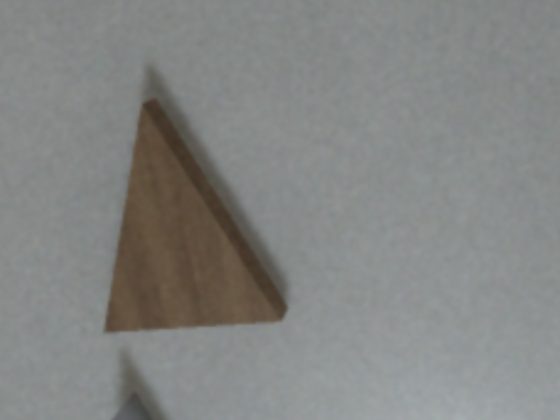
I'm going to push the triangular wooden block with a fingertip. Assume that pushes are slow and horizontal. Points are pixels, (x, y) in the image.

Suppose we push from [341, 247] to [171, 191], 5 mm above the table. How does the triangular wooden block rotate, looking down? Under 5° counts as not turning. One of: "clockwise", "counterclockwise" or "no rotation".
counterclockwise
